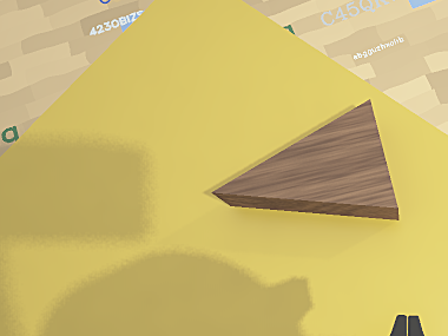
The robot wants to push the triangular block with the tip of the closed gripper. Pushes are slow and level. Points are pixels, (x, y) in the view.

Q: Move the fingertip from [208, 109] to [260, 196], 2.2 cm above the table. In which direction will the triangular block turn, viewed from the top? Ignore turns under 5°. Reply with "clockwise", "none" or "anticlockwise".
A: anticlockwise

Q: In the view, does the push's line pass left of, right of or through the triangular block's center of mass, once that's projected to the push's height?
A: Left of it

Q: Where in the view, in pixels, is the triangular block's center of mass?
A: [331, 173]
